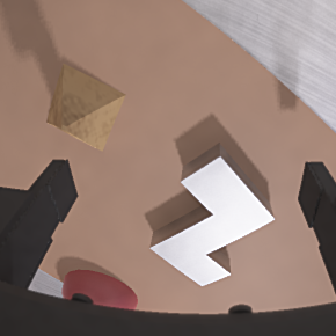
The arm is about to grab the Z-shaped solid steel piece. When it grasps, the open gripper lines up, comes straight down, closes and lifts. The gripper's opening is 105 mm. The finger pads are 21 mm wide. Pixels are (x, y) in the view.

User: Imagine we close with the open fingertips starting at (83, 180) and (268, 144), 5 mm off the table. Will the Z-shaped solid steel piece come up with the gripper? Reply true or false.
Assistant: false
